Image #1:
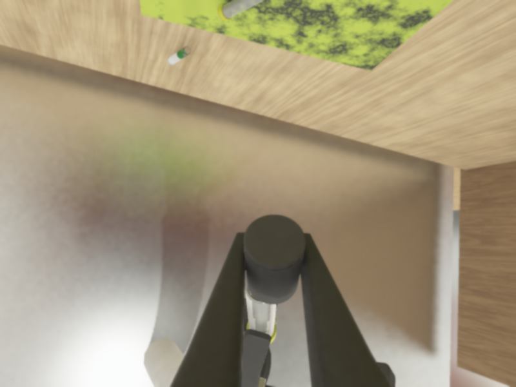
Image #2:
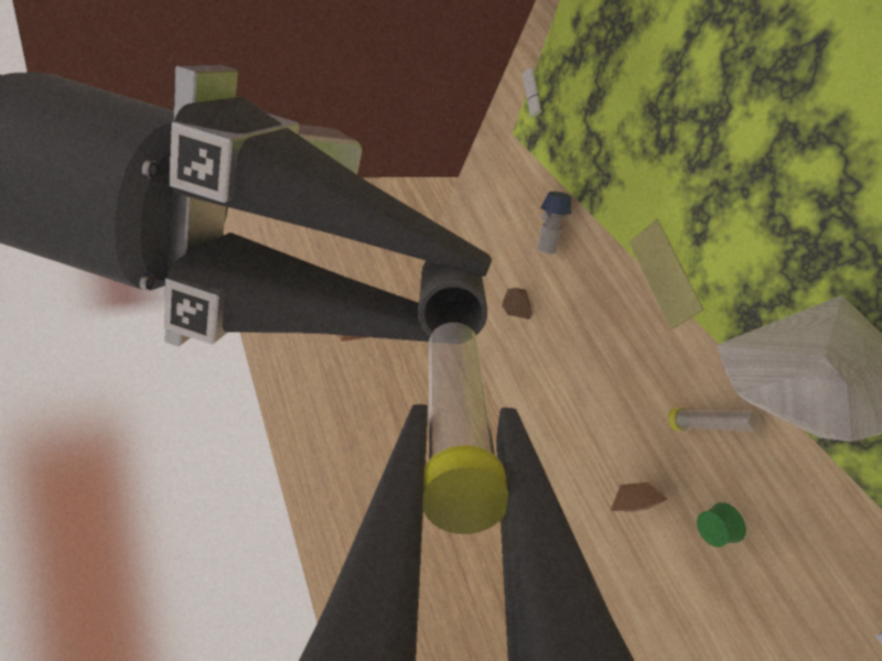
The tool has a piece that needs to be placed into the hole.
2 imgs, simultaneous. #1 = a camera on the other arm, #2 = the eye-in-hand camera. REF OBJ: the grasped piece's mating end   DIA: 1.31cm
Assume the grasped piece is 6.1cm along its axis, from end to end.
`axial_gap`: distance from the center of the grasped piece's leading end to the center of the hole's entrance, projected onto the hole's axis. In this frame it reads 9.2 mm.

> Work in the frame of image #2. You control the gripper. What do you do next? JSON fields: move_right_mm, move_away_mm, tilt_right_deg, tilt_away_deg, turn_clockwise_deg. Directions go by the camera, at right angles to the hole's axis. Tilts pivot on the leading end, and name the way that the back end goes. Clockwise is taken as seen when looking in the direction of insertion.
{"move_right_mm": 0.4, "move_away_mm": -4.4, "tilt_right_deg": -1, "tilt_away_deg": 0, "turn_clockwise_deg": 0}
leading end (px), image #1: [261, 287]
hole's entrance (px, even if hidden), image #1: [272, 279]
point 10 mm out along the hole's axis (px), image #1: [271, 290]
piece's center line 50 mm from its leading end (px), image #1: [261, 325]
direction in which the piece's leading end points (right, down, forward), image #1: [-0.01, -0.61, -0.79]
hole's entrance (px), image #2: [453, 313]
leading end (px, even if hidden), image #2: [453, 342]
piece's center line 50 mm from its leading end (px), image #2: [462, 462]
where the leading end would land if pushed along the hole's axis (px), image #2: [452, 327]
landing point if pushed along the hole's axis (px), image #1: [261, 277]
